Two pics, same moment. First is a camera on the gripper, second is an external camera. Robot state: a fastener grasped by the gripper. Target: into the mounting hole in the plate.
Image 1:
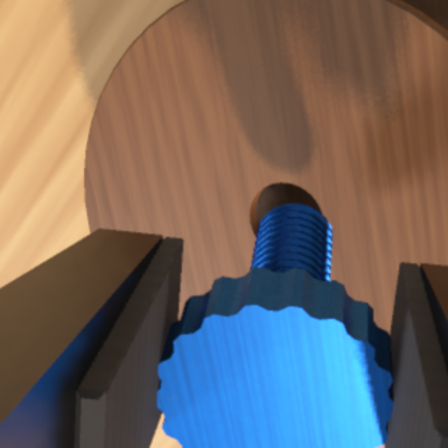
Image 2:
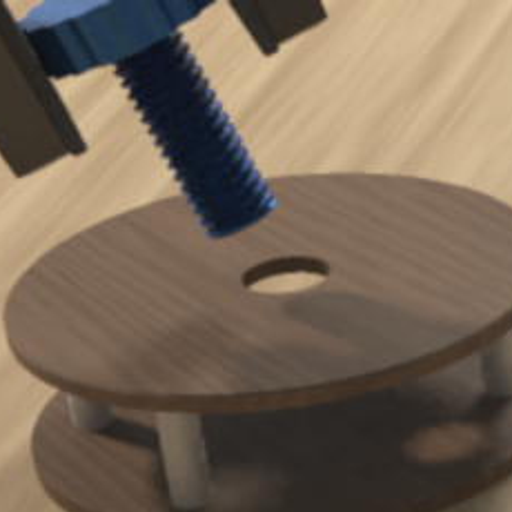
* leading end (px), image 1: (294, 234)
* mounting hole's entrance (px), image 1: (286, 220)
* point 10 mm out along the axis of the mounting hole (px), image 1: (258, 244)
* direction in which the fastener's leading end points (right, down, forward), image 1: [0.05, -0.50, 0.86]
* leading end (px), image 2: (242, 220)
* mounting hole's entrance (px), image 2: (285, 274)
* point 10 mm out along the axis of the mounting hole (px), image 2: (273, 200)
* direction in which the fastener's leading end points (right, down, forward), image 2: [0.38, 0.80, 0.46]
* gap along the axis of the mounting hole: 9.2 mm
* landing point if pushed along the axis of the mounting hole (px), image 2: (253, 287)
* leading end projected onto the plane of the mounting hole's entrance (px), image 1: (318, 213)
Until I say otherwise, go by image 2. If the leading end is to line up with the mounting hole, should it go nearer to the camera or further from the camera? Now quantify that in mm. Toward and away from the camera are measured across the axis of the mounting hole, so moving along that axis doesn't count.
2.8 mm further
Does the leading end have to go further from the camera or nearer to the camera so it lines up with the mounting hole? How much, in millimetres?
2.8 mm further
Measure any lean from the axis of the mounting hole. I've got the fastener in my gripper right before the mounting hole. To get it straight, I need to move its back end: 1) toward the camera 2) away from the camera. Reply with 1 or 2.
1
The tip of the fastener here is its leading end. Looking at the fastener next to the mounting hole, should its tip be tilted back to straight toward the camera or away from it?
Its tip should be tilted back away from the camera.
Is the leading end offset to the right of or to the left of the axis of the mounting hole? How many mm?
4.2 mm left
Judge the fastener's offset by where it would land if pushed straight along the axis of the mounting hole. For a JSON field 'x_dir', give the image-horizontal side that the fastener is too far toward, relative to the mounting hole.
left
